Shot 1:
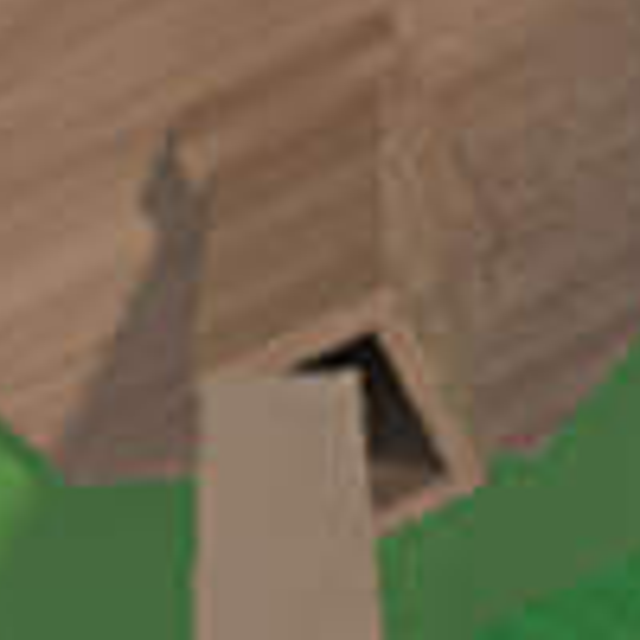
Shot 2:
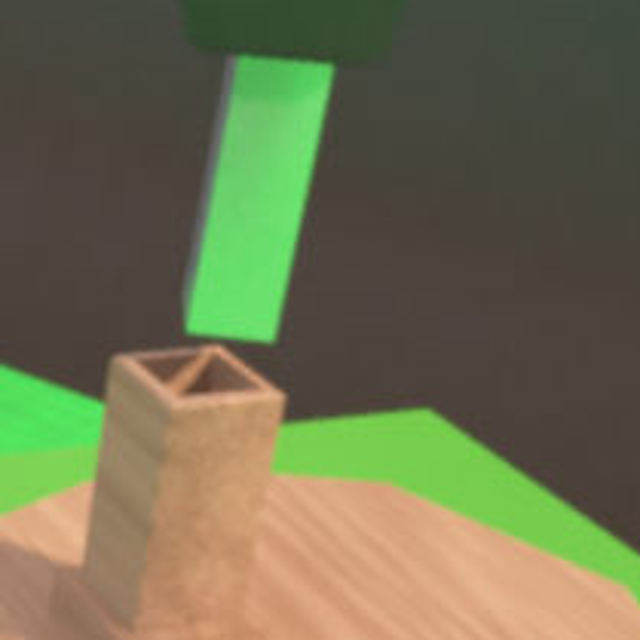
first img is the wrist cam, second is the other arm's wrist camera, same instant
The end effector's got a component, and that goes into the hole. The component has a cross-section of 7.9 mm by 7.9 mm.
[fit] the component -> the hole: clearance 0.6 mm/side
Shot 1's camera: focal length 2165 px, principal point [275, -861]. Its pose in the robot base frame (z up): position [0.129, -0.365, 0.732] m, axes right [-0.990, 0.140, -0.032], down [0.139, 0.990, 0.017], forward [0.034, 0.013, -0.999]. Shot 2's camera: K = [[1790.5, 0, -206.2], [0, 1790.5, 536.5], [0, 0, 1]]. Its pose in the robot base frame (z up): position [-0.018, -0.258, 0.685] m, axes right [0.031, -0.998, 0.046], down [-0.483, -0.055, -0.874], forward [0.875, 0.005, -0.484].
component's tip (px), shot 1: [282, 452]
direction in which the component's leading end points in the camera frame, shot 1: [-0.01, 0.00, 1.00]

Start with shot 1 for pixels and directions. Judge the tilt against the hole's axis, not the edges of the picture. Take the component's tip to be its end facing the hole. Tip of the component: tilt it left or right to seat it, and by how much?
Right by 2.6°

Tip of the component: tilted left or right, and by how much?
Left by 2.6°
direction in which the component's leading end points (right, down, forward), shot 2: [-0.06, 0.85, 0.53]
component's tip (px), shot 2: [227, 319]
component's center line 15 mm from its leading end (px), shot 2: [257, 167]
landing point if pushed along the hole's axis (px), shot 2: [219, 364]
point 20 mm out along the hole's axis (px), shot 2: [231, 168]

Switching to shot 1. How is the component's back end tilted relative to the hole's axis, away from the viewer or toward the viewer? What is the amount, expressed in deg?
1.2 degrees toward

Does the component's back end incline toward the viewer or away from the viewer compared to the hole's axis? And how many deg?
1.2 degrees toward
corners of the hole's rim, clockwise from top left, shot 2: [132, 359], [215, 351], [263, 389], [177, 397]

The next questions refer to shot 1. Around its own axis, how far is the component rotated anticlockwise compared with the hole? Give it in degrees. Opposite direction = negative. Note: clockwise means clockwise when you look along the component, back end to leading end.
-25.9

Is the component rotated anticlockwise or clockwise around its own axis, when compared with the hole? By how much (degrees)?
25.9 degrees clockwise
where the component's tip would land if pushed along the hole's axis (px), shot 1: [285, 397]
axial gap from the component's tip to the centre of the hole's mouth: 5 mm
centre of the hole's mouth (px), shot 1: [338, 438]

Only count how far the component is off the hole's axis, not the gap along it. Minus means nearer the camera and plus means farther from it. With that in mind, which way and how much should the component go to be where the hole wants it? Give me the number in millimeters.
+2 mm
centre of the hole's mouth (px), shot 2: [197, 373]
